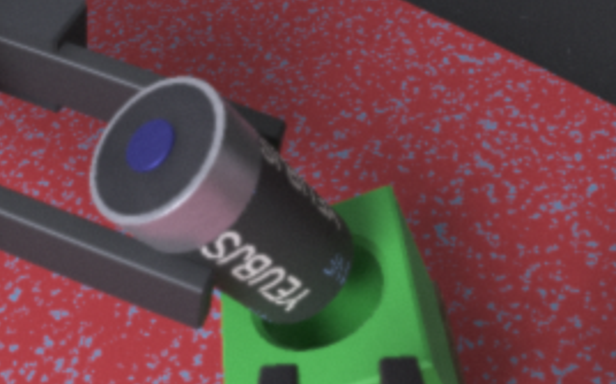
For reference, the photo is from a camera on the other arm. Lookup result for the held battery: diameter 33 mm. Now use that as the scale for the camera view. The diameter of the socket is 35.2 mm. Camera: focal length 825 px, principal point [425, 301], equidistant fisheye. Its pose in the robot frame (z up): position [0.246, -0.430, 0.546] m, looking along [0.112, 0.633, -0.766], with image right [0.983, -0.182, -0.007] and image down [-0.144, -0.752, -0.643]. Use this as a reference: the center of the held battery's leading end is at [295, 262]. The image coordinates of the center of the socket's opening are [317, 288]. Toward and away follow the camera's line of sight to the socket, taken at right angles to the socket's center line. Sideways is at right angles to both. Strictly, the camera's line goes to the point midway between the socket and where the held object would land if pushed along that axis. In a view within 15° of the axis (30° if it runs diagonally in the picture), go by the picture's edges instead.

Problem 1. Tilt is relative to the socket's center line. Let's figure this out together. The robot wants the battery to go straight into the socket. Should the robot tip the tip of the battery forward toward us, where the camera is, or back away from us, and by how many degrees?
Forward toward us, 11.6 degrees.
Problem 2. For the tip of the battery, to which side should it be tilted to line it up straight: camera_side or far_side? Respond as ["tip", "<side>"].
["tip", "camera_side"]
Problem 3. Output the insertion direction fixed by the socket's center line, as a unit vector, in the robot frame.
[0.25, 0.00, -0.97]
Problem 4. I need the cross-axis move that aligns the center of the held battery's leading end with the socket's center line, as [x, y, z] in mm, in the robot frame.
[1.7, -0.8, 0.5]
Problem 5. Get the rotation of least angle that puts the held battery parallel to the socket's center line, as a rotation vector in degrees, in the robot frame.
[-14, 8, -4]
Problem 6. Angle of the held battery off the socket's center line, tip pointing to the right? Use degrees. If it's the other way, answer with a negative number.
12.0
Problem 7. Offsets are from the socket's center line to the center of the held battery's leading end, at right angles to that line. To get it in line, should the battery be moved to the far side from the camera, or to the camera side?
To the camera side, 1.3 mm.
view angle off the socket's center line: 43.9°
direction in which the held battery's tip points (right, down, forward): [0.33, 0.33, 0.88]
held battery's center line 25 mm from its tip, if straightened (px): [255, 195]
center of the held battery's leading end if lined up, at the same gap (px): [301, 262]
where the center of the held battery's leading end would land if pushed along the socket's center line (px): [311, 288]
